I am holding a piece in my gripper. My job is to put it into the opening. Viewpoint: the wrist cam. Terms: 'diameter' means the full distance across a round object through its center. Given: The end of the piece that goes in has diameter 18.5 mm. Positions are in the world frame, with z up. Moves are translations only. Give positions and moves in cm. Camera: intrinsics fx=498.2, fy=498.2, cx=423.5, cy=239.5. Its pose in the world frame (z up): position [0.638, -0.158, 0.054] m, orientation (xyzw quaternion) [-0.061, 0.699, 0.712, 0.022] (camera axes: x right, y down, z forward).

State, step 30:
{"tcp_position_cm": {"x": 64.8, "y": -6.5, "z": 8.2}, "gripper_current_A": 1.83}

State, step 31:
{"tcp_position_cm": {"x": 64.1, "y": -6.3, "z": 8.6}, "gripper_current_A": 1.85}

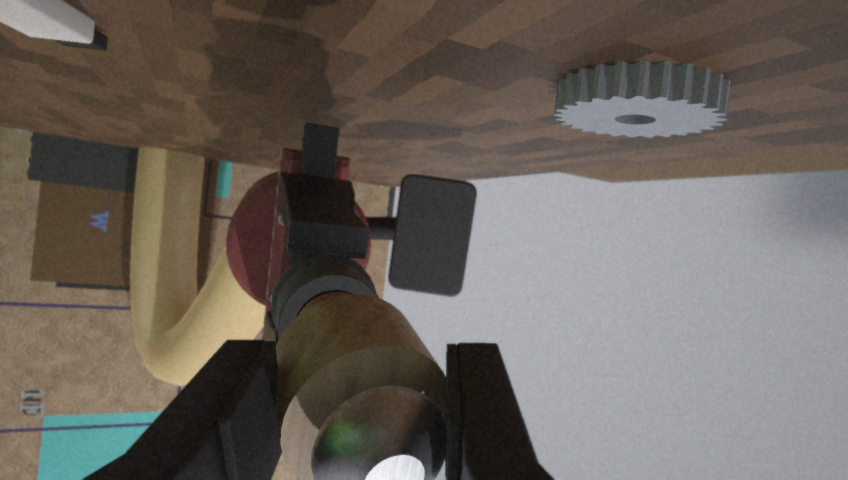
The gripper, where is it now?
{"x": 64.1, "y": -6.3, "z": 8.6}

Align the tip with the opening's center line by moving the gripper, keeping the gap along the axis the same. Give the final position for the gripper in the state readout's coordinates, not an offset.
{"x": 63.9, "y": -6.2, "z": 9.1}
